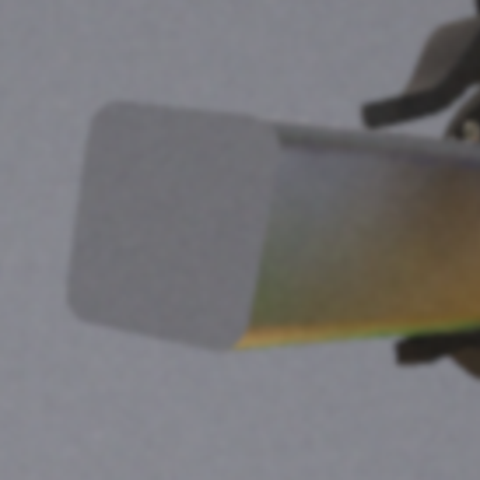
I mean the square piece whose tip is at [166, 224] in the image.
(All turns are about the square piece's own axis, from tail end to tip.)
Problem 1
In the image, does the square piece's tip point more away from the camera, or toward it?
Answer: Toward
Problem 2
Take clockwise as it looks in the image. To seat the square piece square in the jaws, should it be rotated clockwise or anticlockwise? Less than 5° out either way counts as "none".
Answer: Anticlockwise
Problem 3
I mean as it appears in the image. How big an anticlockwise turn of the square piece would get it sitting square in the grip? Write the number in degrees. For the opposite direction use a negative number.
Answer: 17
